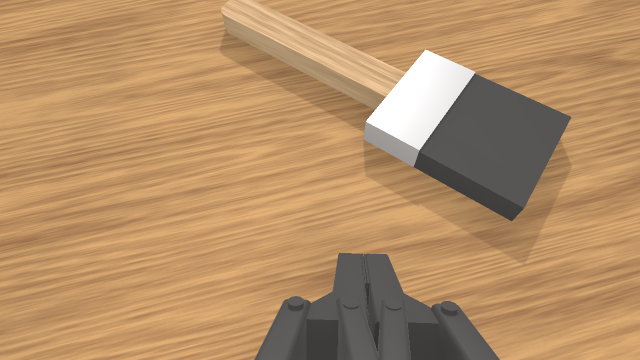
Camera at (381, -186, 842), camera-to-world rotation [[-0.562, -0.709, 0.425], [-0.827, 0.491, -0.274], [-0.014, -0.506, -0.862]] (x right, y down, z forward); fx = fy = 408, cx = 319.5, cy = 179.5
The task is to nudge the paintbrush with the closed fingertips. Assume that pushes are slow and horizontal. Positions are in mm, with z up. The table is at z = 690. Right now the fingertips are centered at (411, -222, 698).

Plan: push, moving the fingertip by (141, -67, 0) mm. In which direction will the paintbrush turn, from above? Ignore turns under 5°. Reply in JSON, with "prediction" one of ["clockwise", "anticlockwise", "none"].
{"prediction": "clockwise"}

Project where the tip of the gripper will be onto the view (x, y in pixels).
(304, 0)

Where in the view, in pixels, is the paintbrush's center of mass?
(401, 96)

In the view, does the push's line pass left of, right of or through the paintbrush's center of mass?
Left of it

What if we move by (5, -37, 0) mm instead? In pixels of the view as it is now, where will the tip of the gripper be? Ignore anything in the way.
(430, 210)
